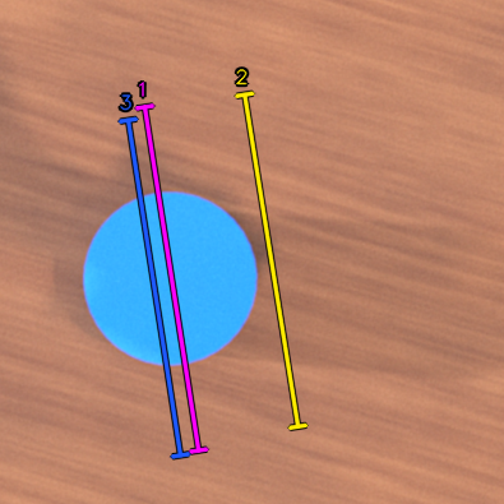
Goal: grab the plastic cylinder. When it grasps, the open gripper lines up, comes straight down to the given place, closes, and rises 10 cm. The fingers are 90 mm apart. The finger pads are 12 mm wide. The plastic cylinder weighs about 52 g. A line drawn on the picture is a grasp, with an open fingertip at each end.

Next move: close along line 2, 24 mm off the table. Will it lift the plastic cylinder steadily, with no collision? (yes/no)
no
